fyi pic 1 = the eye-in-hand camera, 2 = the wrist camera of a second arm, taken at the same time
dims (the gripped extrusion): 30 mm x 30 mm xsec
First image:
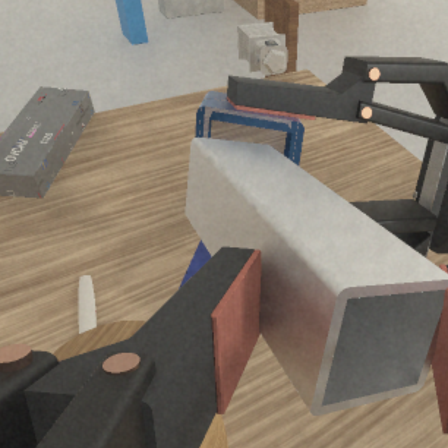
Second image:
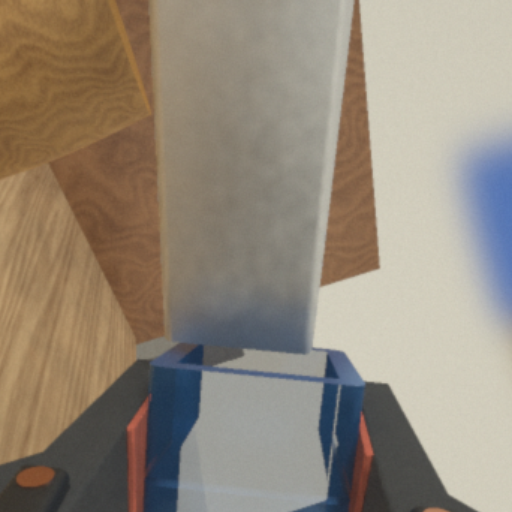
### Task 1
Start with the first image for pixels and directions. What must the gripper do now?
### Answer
Swing the gripped extrusion's tail end 19° left, pivoting on its tip. Shift the gripped extrusion 6 mm right and 4 mm closer to the camera. Then guide it straight in.
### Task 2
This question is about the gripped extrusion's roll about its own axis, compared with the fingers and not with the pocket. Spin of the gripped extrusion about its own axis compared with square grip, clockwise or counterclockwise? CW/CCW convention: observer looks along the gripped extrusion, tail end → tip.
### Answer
clockwise
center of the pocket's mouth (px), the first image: [247, 166]
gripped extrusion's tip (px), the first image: [229, 181]
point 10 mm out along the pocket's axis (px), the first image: [247, 173]
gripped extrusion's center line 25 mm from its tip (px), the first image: [252, 205]
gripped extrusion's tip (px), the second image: [246, 317]
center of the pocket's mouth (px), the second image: [262, 356]
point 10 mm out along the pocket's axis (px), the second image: [266, 310]
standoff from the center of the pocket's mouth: 8 mm
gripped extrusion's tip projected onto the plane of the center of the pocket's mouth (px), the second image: [243, 349]
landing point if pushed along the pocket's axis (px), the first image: [230, 175]
